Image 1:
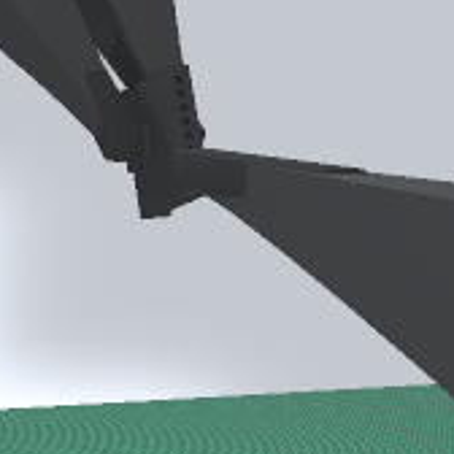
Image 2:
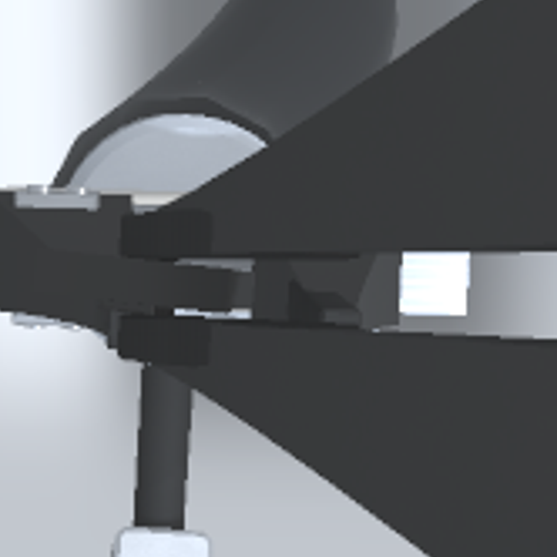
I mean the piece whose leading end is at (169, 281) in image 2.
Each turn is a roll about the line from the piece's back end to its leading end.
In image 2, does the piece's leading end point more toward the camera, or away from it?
away
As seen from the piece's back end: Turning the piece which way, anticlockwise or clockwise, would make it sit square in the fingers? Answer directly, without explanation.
anticlockwise
